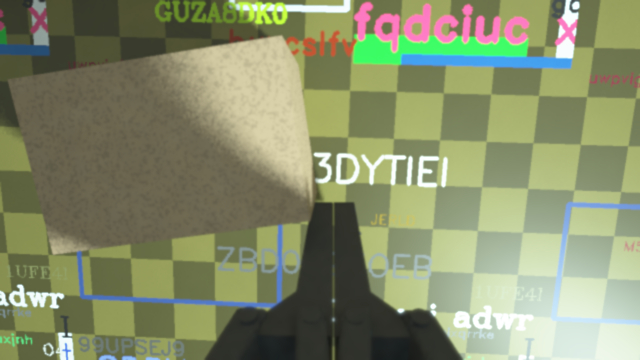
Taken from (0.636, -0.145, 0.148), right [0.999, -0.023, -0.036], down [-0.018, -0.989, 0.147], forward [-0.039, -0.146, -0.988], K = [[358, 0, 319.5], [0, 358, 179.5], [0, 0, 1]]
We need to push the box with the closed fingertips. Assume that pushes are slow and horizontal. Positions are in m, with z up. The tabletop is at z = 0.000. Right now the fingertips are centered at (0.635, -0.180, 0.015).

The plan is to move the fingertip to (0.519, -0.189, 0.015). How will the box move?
It slides along with almost no turn.

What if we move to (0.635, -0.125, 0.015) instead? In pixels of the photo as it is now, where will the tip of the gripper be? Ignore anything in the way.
(330, 71)

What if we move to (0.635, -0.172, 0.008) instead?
(332, 196)

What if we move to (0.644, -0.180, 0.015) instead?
(355, 217)

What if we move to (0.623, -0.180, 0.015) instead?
(301, 218)
